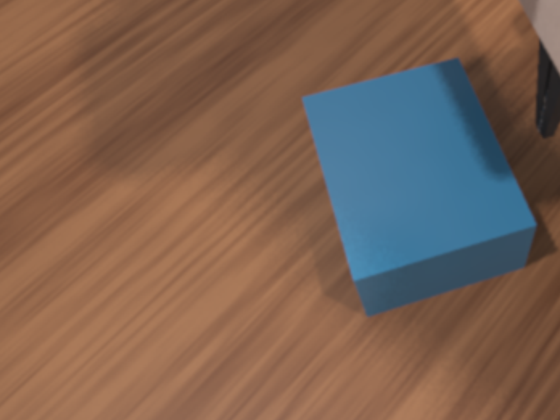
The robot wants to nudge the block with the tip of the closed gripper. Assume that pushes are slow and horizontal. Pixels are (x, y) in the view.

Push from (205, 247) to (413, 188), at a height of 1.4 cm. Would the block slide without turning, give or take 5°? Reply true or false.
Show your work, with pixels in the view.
In the view, it goes mostly right.
The center of mass is at (414, 183).
The push's line passes through the center of mass.
Pushing right, through the center of mass, slides it with almost no turn.
Answer: true
